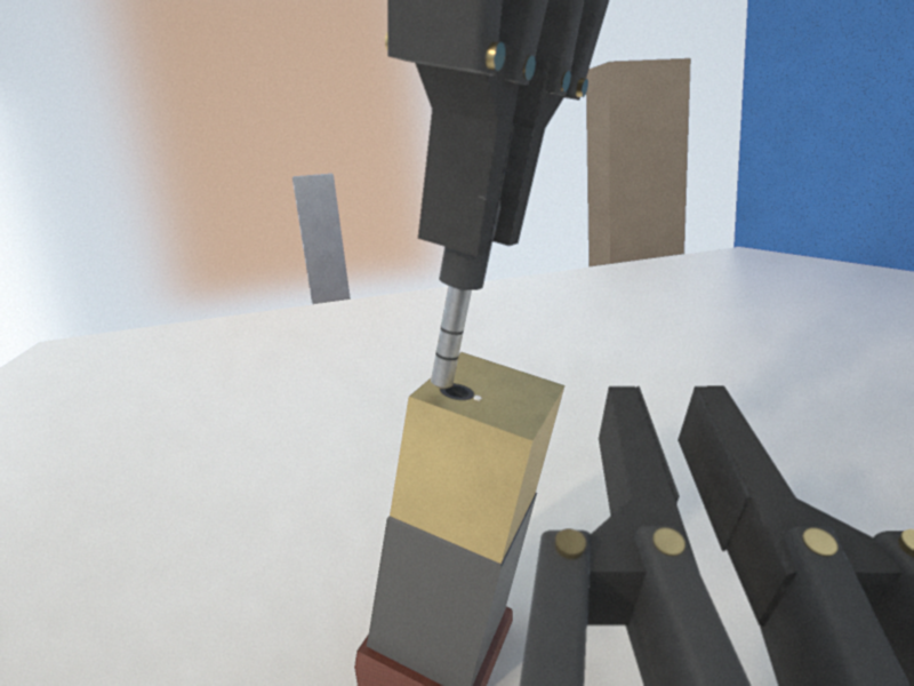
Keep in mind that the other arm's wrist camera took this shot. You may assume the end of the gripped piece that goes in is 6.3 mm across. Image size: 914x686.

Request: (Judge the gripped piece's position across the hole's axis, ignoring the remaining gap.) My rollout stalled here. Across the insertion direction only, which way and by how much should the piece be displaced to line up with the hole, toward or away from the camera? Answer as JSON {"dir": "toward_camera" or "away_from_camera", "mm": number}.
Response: {"dir": "away_from_camera", "mm": 3.1}
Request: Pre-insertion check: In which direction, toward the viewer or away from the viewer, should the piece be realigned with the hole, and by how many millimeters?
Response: Away from the viewer, 3.1 mm
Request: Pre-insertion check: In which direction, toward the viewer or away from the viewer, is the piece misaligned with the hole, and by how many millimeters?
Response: Toward the viewer, 3.1 mm
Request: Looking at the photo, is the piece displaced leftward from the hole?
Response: Yes
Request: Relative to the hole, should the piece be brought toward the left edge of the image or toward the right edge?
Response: It should be brought toward the right edge.
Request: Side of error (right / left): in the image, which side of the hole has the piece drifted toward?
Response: Left
